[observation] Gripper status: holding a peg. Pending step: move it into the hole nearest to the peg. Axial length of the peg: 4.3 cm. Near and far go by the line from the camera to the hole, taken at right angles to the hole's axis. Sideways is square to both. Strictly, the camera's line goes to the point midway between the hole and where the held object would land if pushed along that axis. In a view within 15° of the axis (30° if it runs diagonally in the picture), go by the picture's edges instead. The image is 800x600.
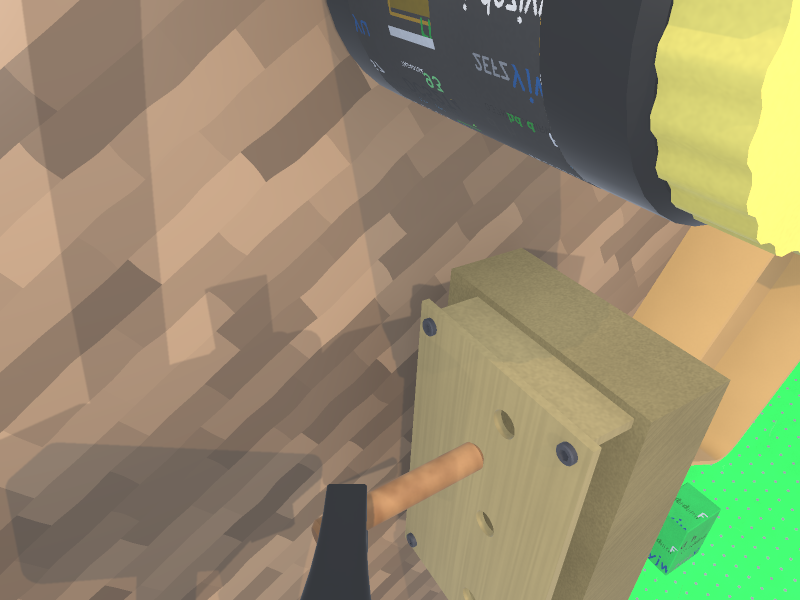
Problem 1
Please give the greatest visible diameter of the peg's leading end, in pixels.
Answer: 20 px

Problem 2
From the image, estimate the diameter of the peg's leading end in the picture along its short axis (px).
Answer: 9 px

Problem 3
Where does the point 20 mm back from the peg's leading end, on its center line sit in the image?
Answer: (408, 489)

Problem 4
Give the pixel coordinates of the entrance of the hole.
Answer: (503, 424)

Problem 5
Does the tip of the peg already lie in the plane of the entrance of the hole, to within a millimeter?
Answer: No

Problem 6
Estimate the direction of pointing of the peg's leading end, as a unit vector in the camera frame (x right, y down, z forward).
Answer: [0.86, -0.31, 0.41]

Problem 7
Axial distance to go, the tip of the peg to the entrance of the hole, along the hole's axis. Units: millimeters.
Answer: 10 mm

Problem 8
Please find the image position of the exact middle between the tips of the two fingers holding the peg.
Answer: (348, 506)

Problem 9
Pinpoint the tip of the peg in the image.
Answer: (477, 453)

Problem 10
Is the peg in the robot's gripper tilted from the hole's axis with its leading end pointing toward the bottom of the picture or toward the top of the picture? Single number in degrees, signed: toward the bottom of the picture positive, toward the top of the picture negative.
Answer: -2

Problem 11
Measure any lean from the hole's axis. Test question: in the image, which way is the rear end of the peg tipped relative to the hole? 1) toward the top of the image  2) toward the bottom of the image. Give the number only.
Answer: 2

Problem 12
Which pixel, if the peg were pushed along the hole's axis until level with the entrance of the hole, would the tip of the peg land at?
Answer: (510, 438)

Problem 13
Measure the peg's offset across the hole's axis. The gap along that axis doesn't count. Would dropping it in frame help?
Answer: No

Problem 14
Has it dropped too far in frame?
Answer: Yes

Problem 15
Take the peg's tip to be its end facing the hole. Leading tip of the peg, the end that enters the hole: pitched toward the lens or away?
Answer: Toward the lens

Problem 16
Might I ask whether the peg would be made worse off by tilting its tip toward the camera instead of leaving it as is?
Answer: Yes

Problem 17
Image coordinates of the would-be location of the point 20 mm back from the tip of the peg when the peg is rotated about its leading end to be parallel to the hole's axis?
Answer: (408, 486)
